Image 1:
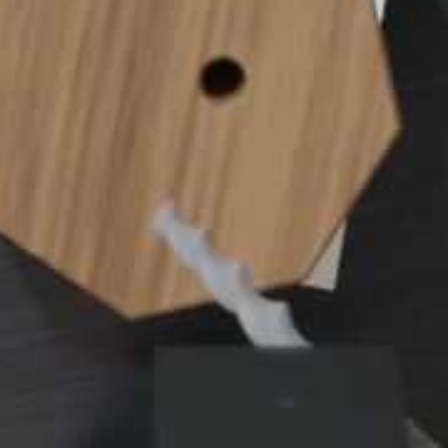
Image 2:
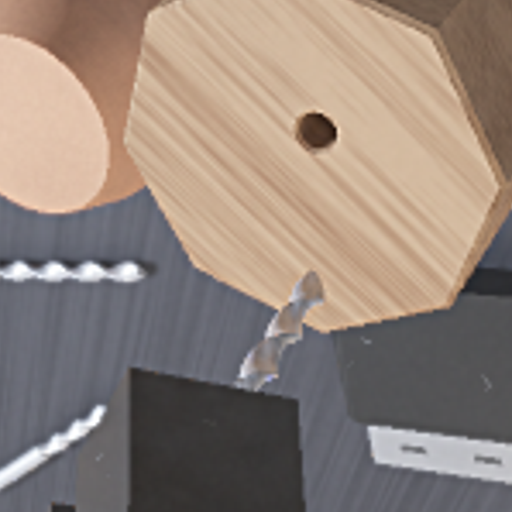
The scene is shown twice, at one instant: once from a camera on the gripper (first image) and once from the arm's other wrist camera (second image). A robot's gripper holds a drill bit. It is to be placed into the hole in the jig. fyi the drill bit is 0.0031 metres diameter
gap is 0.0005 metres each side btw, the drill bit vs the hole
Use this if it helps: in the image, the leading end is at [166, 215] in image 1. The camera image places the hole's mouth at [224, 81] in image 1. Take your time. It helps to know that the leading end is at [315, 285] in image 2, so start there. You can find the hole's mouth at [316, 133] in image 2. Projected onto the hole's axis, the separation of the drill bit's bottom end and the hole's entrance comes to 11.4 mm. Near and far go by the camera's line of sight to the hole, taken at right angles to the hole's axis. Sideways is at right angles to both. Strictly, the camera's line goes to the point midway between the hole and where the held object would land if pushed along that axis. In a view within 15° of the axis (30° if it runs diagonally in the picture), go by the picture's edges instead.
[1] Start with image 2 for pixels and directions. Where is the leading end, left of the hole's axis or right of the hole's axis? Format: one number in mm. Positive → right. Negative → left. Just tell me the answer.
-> +8.8
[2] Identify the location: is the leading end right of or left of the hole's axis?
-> right
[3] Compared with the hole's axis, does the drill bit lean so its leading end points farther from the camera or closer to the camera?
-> farther
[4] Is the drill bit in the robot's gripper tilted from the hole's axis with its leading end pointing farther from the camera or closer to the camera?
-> farther
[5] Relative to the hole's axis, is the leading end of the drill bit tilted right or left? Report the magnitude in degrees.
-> left, 0.8°
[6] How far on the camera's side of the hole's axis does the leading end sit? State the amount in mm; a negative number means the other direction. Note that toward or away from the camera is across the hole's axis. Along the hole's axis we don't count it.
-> -4.7
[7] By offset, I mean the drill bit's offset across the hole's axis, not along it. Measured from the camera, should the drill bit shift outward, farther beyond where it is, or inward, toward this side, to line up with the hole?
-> Inward
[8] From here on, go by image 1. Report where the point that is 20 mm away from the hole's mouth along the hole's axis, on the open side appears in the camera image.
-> [240, 127]
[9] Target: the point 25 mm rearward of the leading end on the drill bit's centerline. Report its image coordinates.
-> [283, 336]
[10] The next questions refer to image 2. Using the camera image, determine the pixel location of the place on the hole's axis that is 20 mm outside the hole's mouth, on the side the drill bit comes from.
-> [221, 246]
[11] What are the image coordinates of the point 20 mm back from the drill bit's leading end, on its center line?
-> [253, 380]
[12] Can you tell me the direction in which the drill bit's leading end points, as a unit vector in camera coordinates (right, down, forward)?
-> [0.35, -0.50, 0.79]
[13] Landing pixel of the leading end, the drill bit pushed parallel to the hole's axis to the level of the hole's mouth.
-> [363, 220]
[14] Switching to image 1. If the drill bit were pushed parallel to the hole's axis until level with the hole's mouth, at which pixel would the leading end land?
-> [164, 180]
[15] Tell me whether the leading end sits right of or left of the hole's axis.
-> left
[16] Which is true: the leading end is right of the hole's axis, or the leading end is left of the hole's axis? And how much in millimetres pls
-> left, 5.3 mm
